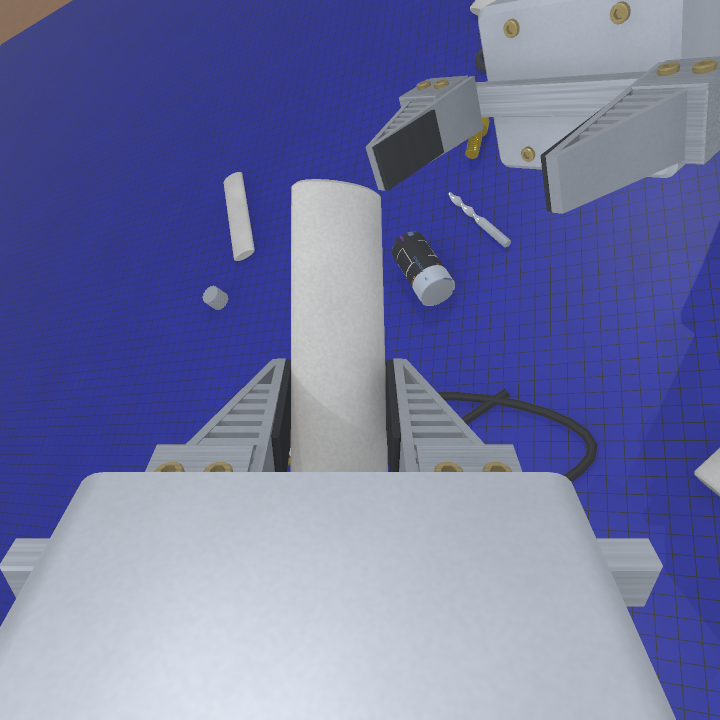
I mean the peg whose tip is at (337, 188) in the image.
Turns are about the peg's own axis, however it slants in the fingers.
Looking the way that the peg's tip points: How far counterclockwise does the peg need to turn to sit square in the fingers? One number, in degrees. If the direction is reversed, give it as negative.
19.6
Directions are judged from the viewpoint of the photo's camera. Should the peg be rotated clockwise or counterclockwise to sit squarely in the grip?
Counterclockwise
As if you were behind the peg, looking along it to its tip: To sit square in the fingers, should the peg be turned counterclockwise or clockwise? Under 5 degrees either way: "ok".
Counterclockwise
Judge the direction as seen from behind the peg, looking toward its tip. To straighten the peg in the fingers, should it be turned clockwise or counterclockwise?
Counterclockwise
